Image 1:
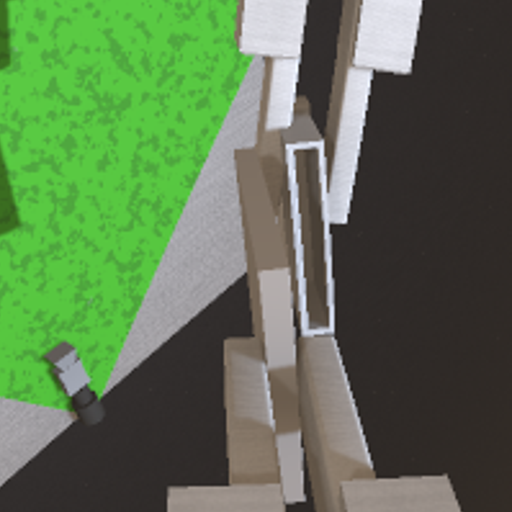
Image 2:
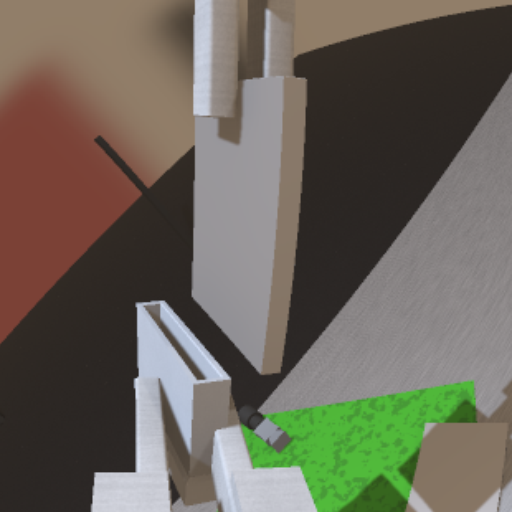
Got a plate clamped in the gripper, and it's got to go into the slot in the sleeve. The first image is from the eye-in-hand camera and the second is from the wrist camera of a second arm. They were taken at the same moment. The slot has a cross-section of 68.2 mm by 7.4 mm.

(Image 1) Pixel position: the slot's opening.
(312, 244)
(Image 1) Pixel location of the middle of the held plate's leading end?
(254, 245)
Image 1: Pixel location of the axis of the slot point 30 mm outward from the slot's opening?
(327, 289)
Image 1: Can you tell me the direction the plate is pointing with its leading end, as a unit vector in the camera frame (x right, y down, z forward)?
[-0.02, -0.56, 0.83]
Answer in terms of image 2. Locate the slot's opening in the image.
(176, 334)
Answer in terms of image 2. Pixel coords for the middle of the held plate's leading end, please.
(229, 328)
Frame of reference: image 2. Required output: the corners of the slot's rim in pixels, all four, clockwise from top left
(143, 304), (160, 302), (221, 376), (198, 379)
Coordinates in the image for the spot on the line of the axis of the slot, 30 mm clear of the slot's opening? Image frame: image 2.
(176, 252)
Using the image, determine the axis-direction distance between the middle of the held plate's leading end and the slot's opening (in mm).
1.4
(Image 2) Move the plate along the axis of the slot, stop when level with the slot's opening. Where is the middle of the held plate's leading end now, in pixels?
(229, 332)
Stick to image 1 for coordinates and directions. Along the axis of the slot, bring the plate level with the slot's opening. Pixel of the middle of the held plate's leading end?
(254, 243)
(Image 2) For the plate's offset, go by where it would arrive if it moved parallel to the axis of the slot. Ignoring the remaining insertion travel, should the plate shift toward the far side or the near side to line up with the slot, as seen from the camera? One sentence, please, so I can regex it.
It should shift toward the near side.
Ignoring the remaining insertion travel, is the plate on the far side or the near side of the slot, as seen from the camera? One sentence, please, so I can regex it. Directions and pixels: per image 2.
It is on the far side.
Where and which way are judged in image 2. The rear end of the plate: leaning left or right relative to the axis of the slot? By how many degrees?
1° right
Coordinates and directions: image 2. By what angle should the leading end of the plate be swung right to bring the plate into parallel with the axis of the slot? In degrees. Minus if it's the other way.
1
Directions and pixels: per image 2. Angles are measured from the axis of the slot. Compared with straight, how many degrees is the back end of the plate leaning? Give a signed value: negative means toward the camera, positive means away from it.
-2°
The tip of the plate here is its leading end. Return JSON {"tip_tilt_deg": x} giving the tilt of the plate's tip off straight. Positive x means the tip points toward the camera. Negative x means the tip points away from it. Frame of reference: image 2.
{"tip_tilt_deg": -2}
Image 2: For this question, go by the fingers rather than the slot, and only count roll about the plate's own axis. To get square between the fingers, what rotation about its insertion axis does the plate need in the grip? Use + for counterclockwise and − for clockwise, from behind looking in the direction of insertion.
-5°
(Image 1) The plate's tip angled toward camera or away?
away
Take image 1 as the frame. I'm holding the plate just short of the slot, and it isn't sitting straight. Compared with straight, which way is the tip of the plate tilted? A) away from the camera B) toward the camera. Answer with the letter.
A
